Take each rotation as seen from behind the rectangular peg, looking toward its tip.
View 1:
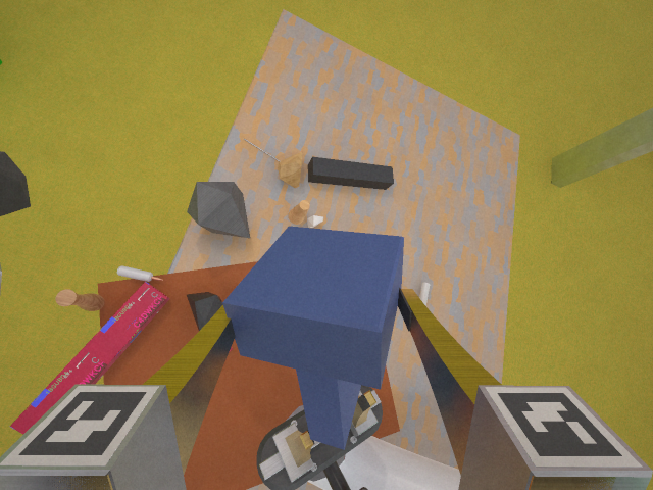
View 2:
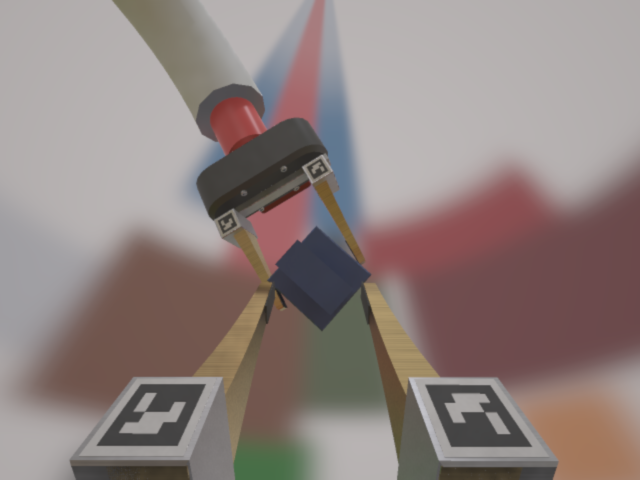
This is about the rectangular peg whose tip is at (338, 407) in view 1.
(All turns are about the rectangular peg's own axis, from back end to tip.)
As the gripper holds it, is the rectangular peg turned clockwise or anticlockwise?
clockwise
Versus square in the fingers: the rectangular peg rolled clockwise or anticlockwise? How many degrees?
clockwise, 18.4°
